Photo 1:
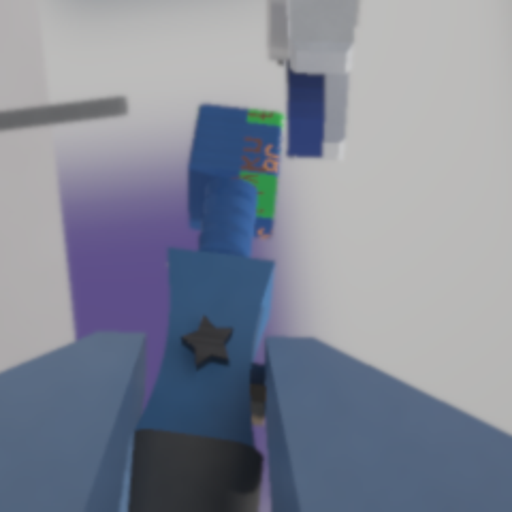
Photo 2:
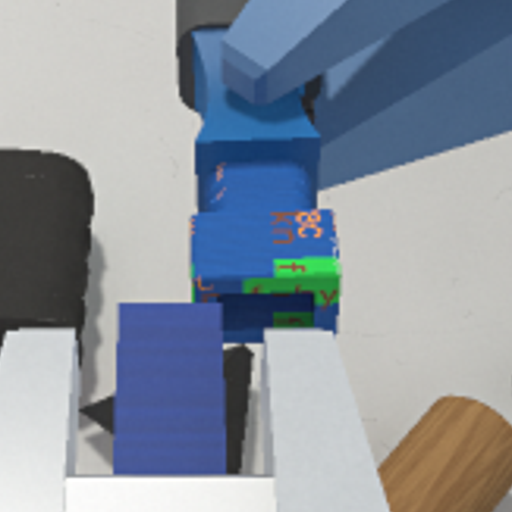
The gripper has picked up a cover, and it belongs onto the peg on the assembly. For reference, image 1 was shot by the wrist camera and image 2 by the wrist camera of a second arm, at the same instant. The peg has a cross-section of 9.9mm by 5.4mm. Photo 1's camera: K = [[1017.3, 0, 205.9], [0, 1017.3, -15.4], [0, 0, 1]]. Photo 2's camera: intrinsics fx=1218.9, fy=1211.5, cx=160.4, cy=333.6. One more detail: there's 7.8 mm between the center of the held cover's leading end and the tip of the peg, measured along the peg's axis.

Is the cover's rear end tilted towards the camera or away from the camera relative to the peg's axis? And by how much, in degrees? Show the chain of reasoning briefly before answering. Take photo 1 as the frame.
Leading end at [240, 140]
30 mm back along its center line: [209, 358]
If it were straight, that would be at [224, 360]
The difference has a component of 0.0 px towards the camera
At about 3.61 px/mm, that's 0.0 / 3.61 = 0.0 mm
Its rear end leans asin(0.0 / 30) = 0° that way
=> 0°
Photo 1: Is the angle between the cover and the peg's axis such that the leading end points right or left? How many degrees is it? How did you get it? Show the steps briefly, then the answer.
Leading end at [240, 140]
30 mm back along its center line: [209, 358]
If it were straight, that would be at [224, 360]
The difference has a component of 15.3 px left
At about 8.75 px/mm, that's 15.3 / 8.75 = 1.7 mm
Its rear end leans asin(1.7 / 30) = 3° that way, so its leading end points right
=> right, 3°
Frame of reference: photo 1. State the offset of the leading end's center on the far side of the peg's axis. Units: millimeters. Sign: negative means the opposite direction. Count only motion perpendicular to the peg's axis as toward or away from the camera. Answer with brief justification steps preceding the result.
Photo 1: leading end at [240, 140], peg at [305, 138]
Photo 2: leading end at [265, 311], peg at [169, 319]
Let g be the gap along the axis, d the offset away from photo 1's camera, and s the offset to the right in photo 1
s ≈ -9.0 mm
In photo 1 it looks 0.5 mm out along the axis: 0.82 g + 0.57 d + 0.02 s = 0.5
In photo 2 it looks 10.3 mm across the axis (right is positive): -1.0 d - 0.02 s = 10.3
Solving: g = 7.9 mm, d = -10.1 mm
=> -10.1
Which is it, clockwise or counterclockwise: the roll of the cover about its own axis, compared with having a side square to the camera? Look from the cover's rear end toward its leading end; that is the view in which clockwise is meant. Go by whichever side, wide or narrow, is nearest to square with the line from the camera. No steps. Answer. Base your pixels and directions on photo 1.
counterclockwise
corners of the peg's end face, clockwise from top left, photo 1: [286, 118], [324, 119], [322, 158], [286, 156]
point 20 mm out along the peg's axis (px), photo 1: [302, 264]
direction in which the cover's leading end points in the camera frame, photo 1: [0.14, -0.73, 0.67]
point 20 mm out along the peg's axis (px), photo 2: [169, 171]
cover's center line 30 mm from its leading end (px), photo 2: [253, 128]
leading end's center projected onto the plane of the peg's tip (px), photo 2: [269, 370]
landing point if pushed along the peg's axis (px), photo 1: [243, 94]
